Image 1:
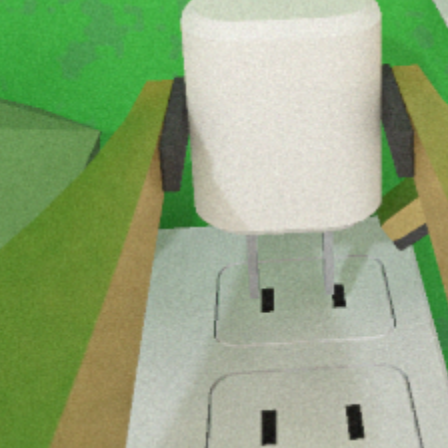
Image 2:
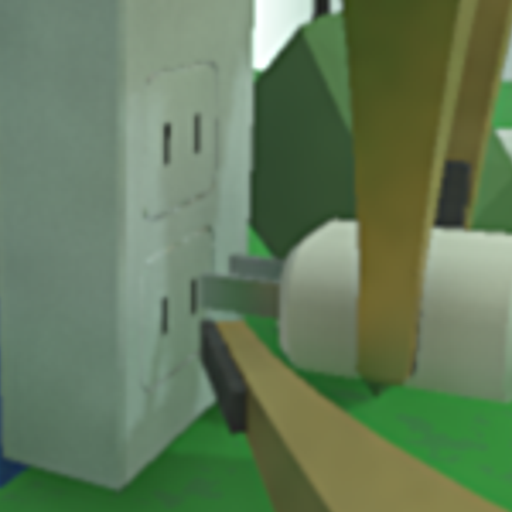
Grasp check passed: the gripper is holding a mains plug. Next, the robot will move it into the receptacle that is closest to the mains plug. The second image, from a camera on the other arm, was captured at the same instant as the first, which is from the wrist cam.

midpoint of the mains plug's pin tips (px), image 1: (291, 286)
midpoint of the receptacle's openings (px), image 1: (302, 297)
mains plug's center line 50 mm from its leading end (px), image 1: (280, 15)
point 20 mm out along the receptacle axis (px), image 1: (297, 198)
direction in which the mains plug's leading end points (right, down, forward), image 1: [0.03, 0.94, 0.33]
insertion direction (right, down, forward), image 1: [0.05, 0.96, 0.29]
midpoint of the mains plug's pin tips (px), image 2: (215, 280)
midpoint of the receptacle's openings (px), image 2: (179, 306)
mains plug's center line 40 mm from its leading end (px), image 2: (449, 308)
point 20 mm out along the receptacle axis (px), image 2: (285, 324)
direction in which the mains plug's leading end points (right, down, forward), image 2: [-0.85, -0.09, 0.52]
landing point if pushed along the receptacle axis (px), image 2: (184, 275)
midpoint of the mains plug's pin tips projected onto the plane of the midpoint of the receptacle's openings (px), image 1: (293, 317)
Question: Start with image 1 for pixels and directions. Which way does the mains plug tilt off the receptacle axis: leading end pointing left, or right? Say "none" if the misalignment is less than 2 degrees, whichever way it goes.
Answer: none
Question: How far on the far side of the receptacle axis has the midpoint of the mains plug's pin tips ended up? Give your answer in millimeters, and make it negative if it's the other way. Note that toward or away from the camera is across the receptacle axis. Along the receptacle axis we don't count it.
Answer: -5.4
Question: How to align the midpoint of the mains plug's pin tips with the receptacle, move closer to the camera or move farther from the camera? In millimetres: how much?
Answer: farther, 5.4 mm
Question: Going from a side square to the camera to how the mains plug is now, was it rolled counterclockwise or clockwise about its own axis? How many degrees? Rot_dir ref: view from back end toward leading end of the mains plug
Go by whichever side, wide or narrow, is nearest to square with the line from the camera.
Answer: counterclockwise, 0.5 degrees
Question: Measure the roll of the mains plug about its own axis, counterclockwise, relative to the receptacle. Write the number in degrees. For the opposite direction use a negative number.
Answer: -0.1
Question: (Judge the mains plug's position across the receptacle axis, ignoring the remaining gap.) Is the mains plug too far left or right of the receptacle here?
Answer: left
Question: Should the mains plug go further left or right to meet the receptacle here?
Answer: right
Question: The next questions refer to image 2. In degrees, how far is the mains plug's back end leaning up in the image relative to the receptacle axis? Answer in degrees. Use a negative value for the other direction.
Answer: +1.8
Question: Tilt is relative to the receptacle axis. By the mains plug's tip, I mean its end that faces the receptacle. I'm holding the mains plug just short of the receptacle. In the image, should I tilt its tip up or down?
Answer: Up
